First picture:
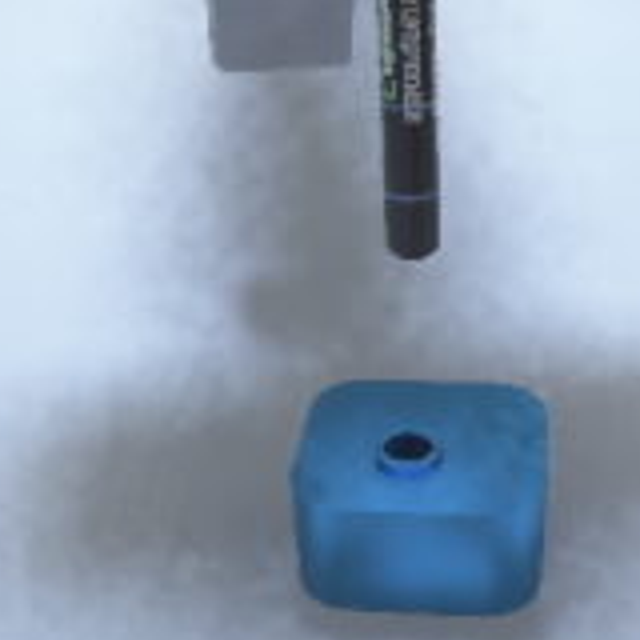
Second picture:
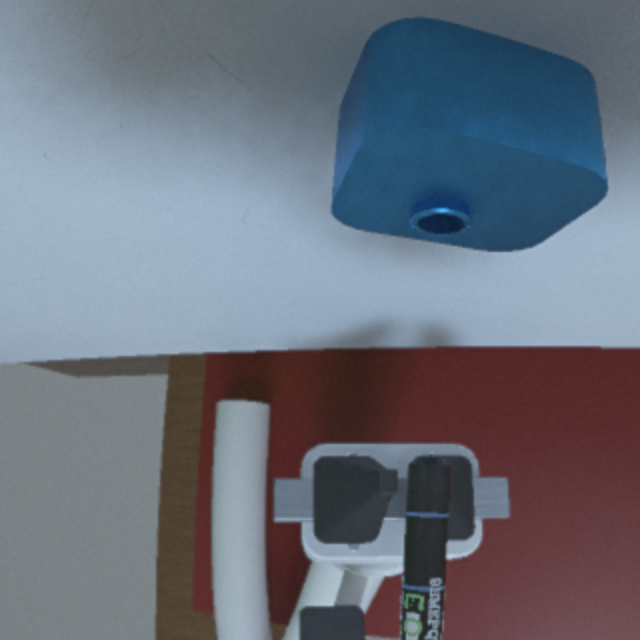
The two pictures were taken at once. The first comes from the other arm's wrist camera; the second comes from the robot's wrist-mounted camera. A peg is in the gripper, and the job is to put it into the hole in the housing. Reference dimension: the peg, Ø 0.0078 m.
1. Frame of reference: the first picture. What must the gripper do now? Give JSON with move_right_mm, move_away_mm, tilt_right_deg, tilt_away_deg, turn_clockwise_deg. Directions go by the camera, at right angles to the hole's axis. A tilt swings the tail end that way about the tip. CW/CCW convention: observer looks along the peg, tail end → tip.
{"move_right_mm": -1.6, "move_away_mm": 9.8, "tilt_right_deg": 0, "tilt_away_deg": 0, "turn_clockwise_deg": 0}
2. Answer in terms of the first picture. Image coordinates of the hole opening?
(408, 447)
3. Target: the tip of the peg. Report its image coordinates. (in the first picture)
(413, 252)
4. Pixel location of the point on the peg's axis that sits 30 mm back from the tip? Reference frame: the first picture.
(407, 48)
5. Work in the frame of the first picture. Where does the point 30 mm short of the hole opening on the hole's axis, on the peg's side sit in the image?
(403, 286)
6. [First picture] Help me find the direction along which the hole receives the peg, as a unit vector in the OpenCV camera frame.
[0.05, 0.89, 0.46]
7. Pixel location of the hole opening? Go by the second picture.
(441, 224)
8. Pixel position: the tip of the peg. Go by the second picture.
(429, 458)
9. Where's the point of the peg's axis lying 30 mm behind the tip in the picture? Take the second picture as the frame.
(421, 623)
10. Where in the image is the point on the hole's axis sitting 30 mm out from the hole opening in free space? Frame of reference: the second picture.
(437, 391)
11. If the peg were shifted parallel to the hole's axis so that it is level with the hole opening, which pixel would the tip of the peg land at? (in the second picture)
(436, 245)
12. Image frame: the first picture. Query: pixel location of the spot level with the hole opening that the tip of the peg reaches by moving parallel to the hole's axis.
(418, 482)
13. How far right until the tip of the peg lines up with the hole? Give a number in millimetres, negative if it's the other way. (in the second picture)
0.9
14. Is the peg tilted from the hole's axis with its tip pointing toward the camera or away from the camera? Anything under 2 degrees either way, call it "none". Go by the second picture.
none
